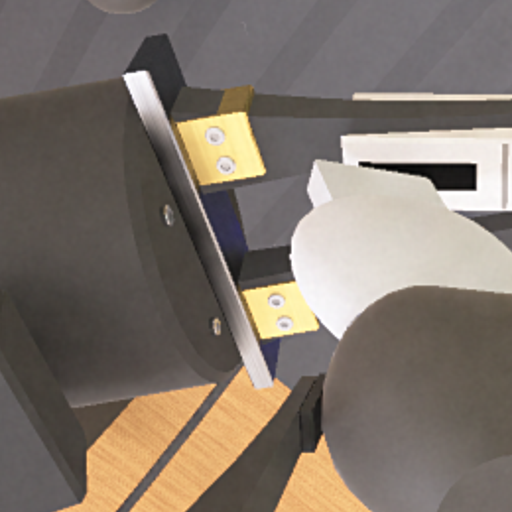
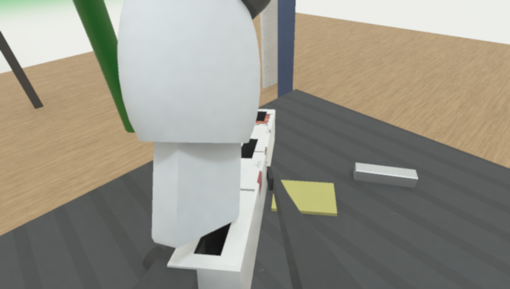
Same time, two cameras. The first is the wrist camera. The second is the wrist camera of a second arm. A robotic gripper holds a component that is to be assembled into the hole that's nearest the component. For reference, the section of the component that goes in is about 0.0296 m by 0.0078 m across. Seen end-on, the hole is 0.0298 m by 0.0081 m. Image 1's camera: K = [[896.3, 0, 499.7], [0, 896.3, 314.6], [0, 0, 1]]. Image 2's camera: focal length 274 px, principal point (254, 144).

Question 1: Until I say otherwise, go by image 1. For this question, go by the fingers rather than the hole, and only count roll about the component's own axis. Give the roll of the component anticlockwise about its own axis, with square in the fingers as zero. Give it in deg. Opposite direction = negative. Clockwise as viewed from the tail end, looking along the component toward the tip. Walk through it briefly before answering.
Across its tip, its midline runs from (312, 173) to (420, 190)
Square in the fingers, that would run from (311, 191) to (423, 173)
So it's rolled about 20° clockwise
Answer: -20

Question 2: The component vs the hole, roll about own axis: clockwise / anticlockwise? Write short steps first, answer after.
Across its tip, its midline runs from (312, 173) to (420, 190)
Matched to the hole, that would run from (311, 191) to (423, 173)
So it's rolled about 20° clockwise
Answer: Clockwise

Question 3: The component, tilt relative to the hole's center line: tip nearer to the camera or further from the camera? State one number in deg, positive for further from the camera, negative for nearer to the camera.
5

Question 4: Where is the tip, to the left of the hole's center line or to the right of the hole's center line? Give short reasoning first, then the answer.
Tip at (368, 182), hole at (418, 176)
Gap along the axis ≈ 6.4 mm
Pushed straight in, it lands at (371, 169)
Its miss has a component of 48.0 px to the left
Scale that way ≈ 4.0 px/mm
Offset = 48.0 / 4.0 = 12.0 mm
Answer: Left

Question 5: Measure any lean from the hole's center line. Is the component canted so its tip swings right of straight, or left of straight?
Left

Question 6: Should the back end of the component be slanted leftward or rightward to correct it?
It should be slanted leftward.
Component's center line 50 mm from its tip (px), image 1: (427, 293)
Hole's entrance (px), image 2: (219, 222)
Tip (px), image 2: (201, 229)
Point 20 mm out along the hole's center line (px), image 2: (215, 168)
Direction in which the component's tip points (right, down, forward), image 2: [-0.03, 1.00, 0.02]
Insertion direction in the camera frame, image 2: [0.01, 0.93, 0.36]
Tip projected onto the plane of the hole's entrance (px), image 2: (203, 246)

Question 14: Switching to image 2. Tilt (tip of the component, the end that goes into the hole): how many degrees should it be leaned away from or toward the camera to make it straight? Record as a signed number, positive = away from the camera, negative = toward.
20°

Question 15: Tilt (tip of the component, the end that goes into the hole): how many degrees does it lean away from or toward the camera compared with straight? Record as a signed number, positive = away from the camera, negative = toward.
-20°
